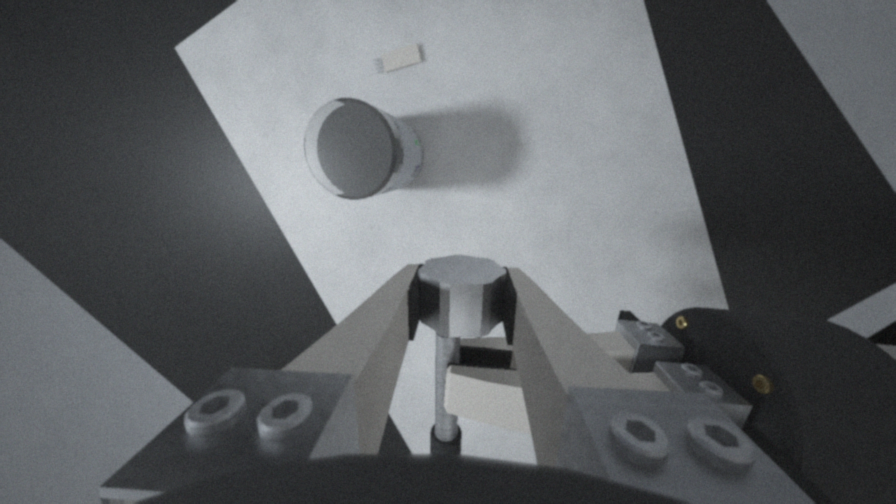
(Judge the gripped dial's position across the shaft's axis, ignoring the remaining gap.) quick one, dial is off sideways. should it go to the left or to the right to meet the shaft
to the left
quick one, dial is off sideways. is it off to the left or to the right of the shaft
to the right
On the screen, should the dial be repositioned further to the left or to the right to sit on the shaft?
It should be repositioned further to the left.
